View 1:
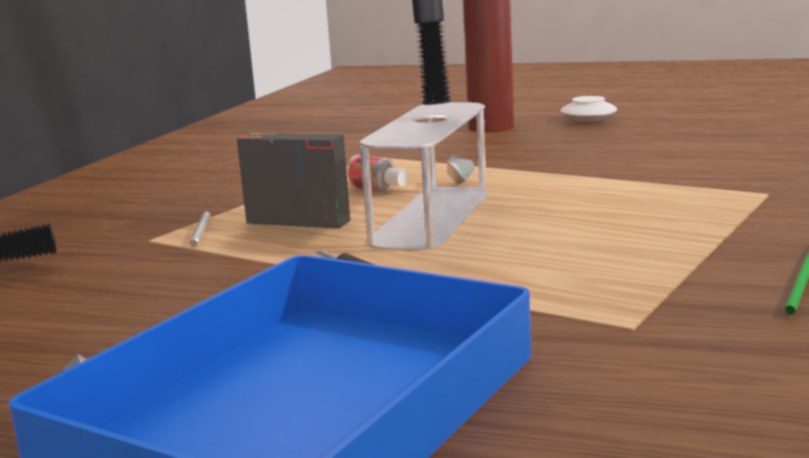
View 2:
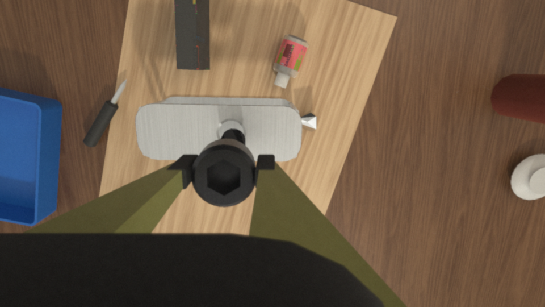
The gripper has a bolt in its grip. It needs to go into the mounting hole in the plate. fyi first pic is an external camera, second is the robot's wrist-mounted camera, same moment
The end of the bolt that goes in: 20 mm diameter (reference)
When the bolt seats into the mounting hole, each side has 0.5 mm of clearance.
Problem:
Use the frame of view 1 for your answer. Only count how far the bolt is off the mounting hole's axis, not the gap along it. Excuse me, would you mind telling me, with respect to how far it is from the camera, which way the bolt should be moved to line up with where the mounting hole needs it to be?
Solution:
Nearer the camera
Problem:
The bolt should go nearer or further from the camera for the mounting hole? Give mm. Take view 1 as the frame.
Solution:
Nearer, 1 mm.
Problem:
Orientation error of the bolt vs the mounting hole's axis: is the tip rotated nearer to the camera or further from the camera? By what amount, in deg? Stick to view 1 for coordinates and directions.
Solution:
4.4° nearer
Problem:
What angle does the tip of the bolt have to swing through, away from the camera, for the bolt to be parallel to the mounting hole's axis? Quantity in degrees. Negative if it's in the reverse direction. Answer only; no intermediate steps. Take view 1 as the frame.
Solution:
4.4
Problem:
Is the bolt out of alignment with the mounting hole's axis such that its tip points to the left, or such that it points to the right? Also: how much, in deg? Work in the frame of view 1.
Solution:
2.6° right
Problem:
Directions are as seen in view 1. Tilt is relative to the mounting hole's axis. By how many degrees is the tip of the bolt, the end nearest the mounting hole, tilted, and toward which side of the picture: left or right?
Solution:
2.6° to the right
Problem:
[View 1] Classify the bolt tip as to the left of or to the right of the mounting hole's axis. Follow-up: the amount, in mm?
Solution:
5 mm right
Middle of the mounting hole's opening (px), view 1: (430, 119)
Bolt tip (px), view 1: (436, 103)
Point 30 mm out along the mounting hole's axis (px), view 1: (428, 72)
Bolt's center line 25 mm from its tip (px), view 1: (433, 64)
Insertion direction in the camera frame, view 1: [0.06, 0.95, 0.30]
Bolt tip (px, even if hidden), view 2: (233, 140)
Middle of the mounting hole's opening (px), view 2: (231, 133)
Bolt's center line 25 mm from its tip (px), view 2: (231, 145)
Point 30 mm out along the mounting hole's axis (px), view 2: (226, 141)
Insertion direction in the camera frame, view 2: [-0.02, -0.27, 0.96]
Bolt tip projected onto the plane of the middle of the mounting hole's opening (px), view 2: (234, 137)
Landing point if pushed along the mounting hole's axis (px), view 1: (437, 118)
